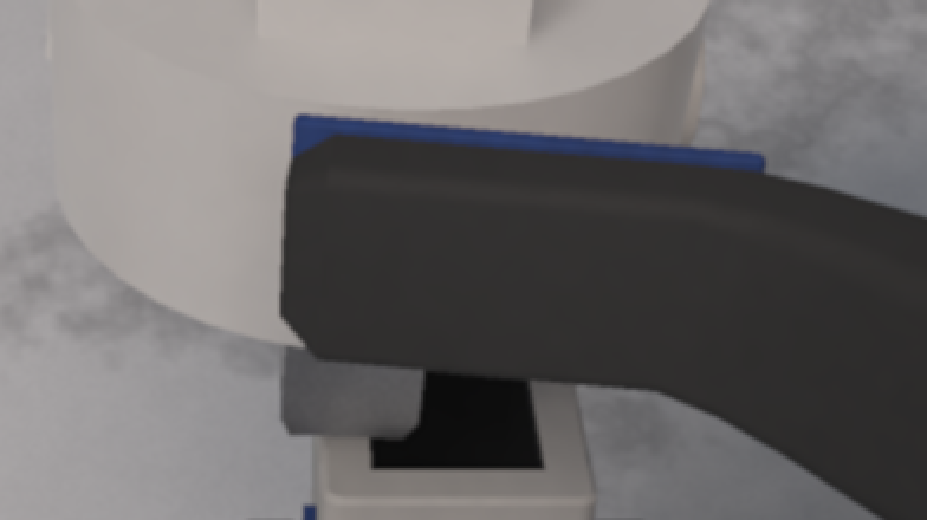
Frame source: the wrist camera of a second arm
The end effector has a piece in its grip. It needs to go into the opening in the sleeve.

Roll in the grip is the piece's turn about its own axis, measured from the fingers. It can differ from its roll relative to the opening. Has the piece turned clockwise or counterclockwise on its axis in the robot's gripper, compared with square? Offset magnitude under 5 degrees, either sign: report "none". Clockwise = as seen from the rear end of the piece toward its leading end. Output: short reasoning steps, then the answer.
Across its leading end, its midline runs from (287, 381) to (397, 383)
Square in the fingers, that would run from (287, 376) to (397, 388)
So it's rolled about 8° counterclockwise
So: counterclockwise
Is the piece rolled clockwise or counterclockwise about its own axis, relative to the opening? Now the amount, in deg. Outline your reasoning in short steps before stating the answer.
Across its leading end, its midline runs from (287, 381) to (397, 383)
Matched to the opening, that would run from (287, 380) to (397, 384)
So it's rolled about 1° counterclockwise
So: counterclockwise, 1 degree
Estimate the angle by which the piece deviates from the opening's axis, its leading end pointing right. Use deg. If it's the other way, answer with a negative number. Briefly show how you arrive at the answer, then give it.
Leading end at (342, 382)
20 mm back along its center line: (365, 108)
If it were straight, that would be at (352, 102)
The difference has a component of 13.9 px right
At about 17.06 px/mm, that's 13.9 / 17.06 = 0.8 mm
Its rear end leans asin(0.8 / 20) = 2° that way, so its leading end points left
So: -2
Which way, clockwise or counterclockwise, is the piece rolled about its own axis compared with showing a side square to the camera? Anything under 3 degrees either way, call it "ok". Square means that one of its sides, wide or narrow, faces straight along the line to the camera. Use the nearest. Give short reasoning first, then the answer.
Across its leading end, its midline runs from (287, 381) to (397, 383)
Square to the camera, that would run from (287, 378) to (397, 387)
So it's rolled about 5° counterclockwise
So: counterclockwise
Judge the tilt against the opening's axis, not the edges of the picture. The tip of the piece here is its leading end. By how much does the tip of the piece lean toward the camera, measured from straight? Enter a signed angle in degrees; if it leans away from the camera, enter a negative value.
-2°
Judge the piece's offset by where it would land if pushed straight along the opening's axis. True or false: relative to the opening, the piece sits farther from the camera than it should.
False
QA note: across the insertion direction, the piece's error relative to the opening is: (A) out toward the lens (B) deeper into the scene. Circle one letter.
A
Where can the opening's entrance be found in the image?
(449, 397)
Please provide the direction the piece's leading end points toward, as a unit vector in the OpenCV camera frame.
[-0.04, 0.71, 0.70]
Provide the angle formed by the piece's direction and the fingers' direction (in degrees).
89 degrees
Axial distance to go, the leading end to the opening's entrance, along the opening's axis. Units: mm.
1.5 mm
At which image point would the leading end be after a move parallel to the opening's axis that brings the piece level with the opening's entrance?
(341, 401)
